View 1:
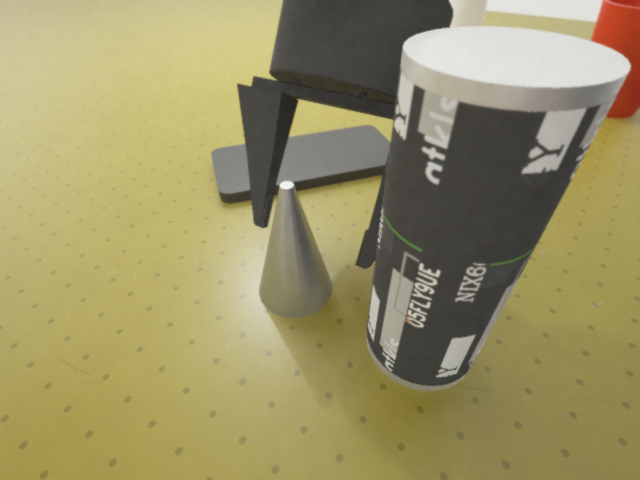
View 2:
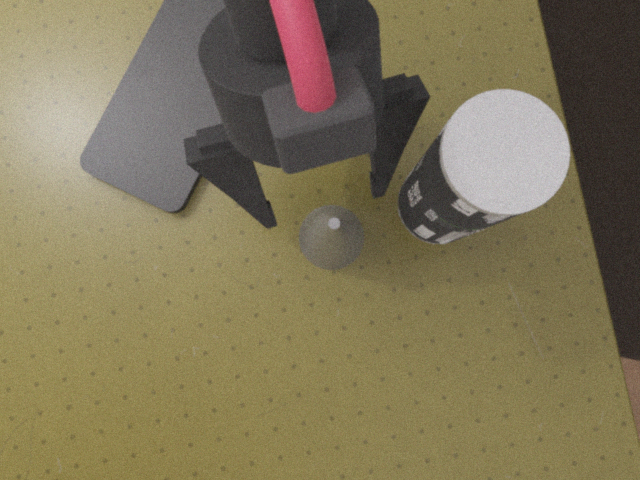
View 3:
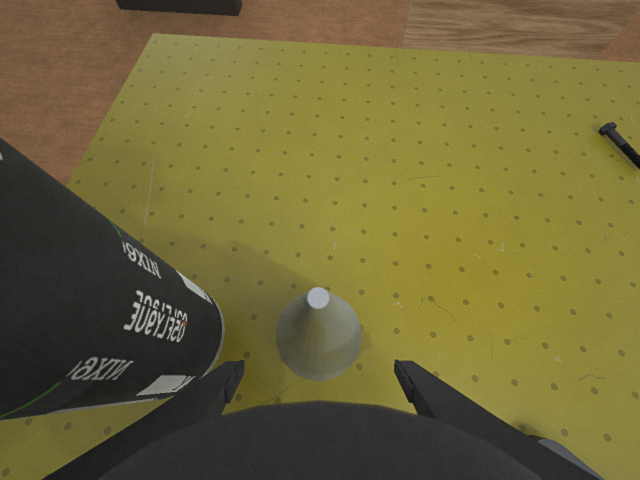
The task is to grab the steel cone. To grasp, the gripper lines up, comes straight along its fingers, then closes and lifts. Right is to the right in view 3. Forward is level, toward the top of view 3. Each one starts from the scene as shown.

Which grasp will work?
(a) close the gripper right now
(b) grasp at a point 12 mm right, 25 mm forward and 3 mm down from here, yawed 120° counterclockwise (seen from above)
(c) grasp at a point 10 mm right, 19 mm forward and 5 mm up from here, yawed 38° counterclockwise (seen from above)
(c)

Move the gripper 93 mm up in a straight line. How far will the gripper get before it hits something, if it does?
All the way

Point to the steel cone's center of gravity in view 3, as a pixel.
(318, 326)

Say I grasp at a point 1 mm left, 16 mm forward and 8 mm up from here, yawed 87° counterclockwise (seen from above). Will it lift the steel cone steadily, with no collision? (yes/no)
yes

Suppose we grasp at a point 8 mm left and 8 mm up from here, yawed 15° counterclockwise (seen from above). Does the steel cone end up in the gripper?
No.

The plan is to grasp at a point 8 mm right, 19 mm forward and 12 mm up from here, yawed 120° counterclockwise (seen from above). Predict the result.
It slips out of the fingers as they lift.

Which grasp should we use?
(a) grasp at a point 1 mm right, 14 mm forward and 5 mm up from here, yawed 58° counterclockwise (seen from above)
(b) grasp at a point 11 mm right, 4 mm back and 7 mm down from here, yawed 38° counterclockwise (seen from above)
(a)

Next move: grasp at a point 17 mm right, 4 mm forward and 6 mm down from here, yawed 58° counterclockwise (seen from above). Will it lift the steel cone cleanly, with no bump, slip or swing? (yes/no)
no

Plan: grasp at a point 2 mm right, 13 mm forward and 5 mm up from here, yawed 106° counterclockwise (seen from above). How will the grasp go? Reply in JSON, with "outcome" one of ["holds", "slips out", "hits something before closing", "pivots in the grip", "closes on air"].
{"outcome": "holds"}

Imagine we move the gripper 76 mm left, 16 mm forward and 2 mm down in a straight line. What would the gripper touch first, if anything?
The can
